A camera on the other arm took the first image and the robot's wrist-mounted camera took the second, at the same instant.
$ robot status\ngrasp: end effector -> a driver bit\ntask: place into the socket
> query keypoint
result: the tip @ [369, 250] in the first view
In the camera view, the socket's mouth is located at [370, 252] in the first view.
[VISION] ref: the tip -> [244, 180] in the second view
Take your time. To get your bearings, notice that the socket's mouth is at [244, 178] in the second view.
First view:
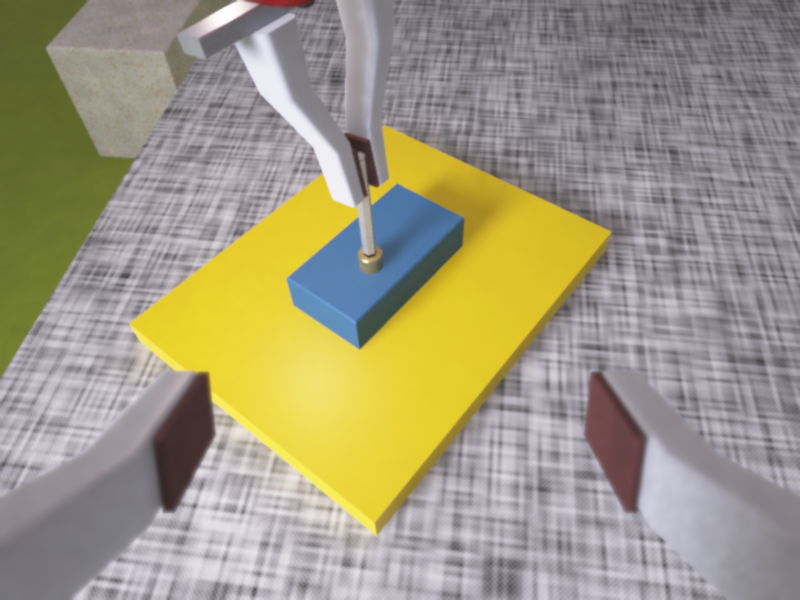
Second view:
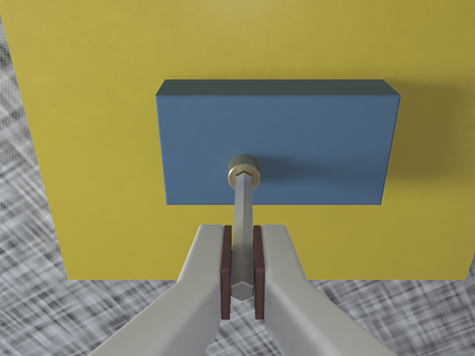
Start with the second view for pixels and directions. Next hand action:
It's lined up and straight, so slide it straight in.
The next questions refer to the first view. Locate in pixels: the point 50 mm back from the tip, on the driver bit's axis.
[359, 159]
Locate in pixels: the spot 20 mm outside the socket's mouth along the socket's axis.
[366, 219]
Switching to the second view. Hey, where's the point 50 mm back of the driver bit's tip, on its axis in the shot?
[242, 287]
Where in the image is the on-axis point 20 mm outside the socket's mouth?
[244, 211]
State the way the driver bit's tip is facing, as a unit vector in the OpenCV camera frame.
[0.01, -0.47, 0.88]
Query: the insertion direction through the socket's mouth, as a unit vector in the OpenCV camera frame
[0.00, -0.47, 0.88]
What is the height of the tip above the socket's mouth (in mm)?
1 mm
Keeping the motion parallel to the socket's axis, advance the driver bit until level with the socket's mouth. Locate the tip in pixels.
[244, 178]
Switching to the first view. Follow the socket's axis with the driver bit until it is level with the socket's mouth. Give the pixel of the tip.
[369, 252]
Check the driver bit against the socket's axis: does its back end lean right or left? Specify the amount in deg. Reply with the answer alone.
Left, 0.6°
